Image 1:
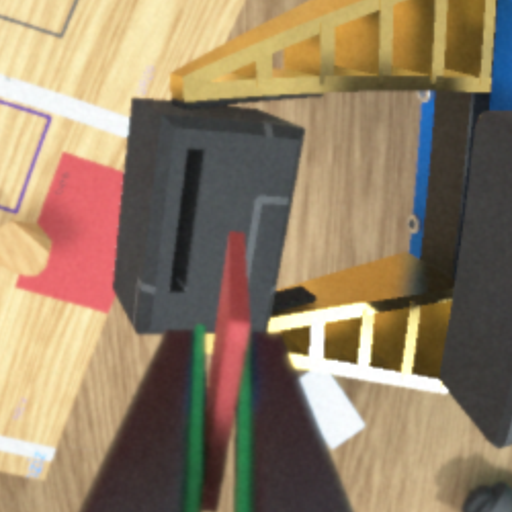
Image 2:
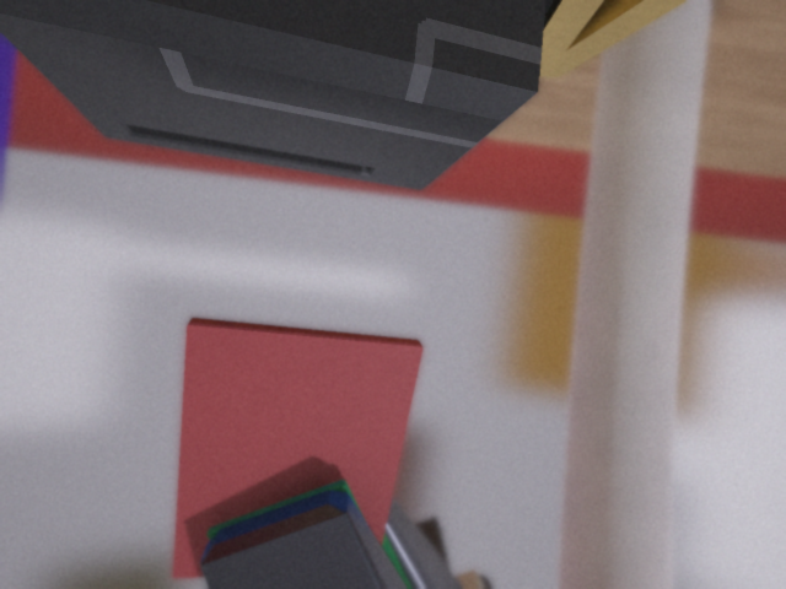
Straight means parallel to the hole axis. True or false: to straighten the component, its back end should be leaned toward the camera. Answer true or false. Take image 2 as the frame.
true
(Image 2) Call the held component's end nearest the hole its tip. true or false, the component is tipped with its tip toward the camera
true
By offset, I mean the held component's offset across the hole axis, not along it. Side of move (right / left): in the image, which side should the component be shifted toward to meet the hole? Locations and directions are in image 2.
Left
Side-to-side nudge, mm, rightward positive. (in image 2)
-7.6 mm
